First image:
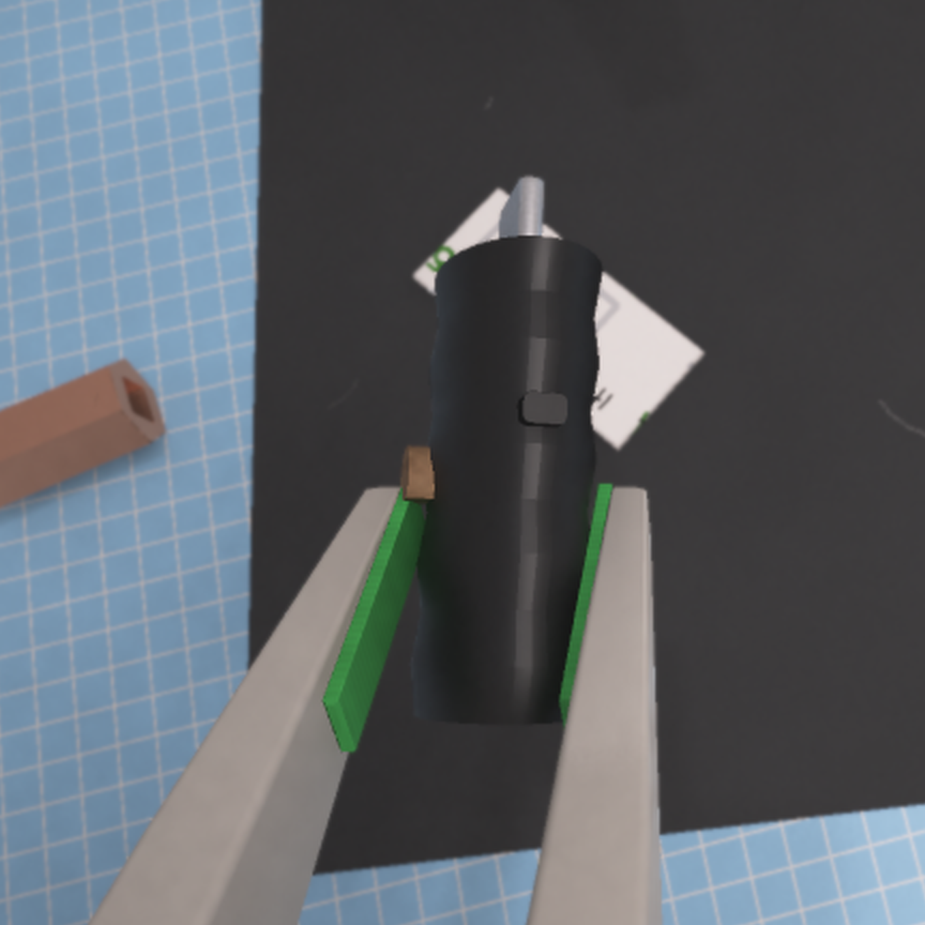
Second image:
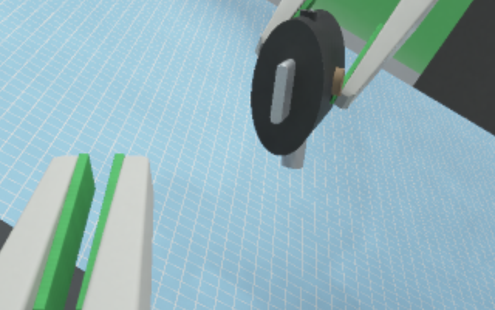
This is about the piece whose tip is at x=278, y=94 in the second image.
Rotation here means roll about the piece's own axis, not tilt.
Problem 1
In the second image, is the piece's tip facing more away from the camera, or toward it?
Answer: toward
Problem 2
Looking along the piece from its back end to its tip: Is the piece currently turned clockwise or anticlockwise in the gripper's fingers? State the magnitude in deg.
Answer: 23° clockwise
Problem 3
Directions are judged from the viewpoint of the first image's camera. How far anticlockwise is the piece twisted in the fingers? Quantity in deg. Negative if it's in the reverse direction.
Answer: -23
